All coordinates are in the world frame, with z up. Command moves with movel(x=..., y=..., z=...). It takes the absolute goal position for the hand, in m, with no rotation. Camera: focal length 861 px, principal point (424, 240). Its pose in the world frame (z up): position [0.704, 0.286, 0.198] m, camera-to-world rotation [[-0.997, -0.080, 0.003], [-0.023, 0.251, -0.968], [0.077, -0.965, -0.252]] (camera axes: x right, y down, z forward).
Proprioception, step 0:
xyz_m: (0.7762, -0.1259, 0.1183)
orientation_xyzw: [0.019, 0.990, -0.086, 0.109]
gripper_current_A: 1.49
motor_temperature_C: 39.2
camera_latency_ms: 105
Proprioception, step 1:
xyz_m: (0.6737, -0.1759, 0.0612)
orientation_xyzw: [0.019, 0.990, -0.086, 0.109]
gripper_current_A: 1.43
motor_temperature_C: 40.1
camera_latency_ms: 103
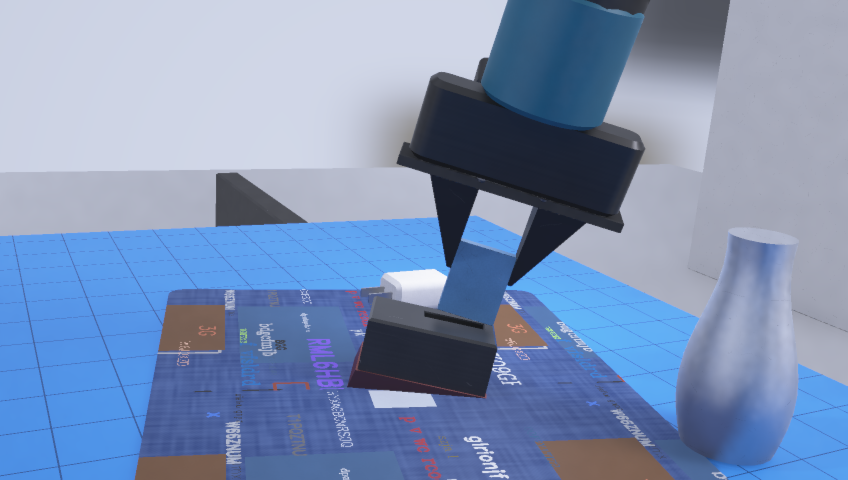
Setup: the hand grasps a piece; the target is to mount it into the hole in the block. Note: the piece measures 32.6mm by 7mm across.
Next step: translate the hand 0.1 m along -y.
movel(x=0.6737, y=-0.2759, z=0.0612)
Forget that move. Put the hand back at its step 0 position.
movel(x=0.7762, y=-0.1259, z=0.1183)
